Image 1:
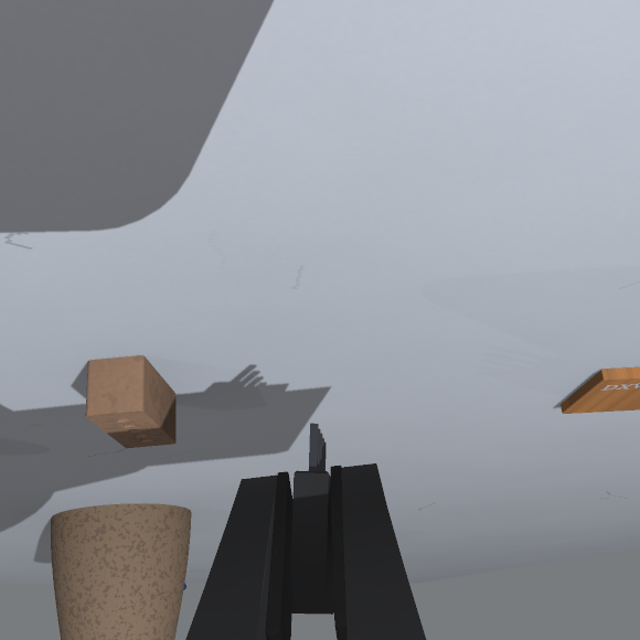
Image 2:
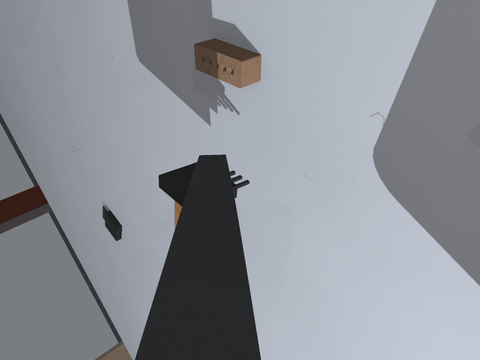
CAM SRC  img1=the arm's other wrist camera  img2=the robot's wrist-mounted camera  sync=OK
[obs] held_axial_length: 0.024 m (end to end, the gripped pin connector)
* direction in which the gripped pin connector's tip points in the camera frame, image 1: [0.02, -0.92, 0.38]
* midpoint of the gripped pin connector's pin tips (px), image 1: (318, 433)
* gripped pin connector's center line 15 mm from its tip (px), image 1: (315, 545)
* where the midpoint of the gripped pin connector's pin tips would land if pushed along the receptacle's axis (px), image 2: (249, 164)

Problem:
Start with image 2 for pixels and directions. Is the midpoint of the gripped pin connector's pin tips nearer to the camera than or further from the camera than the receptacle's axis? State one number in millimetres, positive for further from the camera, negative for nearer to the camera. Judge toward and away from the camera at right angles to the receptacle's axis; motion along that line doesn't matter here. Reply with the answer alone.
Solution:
5

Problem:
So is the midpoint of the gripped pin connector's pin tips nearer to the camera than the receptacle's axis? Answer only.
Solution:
no
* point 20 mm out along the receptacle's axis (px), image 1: (131, 561)
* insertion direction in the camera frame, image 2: [0.73, -0.40, 0.55]
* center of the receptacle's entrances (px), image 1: (133, 430)

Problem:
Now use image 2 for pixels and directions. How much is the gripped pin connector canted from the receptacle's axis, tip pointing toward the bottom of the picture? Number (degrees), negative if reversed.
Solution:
6

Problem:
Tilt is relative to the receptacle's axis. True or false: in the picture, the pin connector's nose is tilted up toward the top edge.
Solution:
False
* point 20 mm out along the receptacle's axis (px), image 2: (164, 82)
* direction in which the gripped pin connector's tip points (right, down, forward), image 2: [0.75, -0.30, 0.59]
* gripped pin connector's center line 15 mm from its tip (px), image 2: (197, 186)
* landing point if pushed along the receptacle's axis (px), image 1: (315, 386)

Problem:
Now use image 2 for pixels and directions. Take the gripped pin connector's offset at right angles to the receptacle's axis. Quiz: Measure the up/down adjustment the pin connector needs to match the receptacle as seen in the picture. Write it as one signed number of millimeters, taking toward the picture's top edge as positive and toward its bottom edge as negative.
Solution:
+34 mm

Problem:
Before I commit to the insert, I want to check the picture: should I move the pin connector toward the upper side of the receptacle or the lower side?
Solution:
Move it toward the upper side in the picture.
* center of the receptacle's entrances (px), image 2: (216, 65)
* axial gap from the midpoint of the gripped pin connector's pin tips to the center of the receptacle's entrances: 7 mm
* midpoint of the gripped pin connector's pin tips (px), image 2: (234, 172)
